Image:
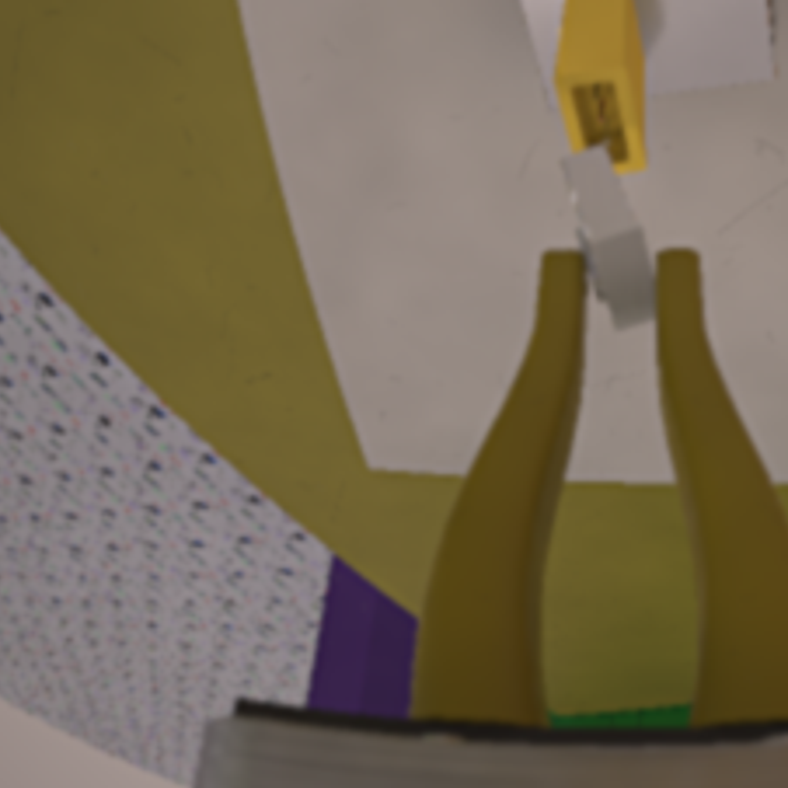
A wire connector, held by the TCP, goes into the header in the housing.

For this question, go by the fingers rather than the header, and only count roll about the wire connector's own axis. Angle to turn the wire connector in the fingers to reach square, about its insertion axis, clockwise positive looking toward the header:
+10°
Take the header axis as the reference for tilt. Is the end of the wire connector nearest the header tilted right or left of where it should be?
left
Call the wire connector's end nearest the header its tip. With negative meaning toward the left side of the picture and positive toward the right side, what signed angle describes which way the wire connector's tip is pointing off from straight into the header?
-16°
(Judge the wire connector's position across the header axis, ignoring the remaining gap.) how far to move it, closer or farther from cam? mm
farther, 3.1 mm
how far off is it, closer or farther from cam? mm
closer, 3.1 mm
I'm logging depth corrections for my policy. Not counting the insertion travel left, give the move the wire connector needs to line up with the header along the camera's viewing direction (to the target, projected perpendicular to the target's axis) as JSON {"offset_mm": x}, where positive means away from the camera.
{"offset_mm": 3.1}
